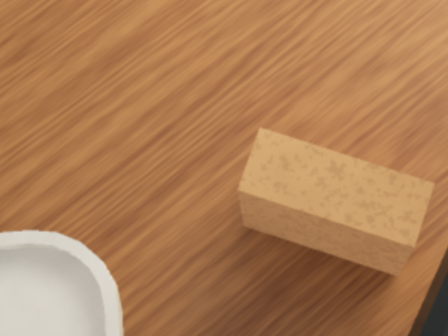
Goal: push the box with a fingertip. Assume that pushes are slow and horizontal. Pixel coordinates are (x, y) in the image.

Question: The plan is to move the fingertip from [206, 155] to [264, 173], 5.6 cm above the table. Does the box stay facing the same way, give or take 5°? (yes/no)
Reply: yes
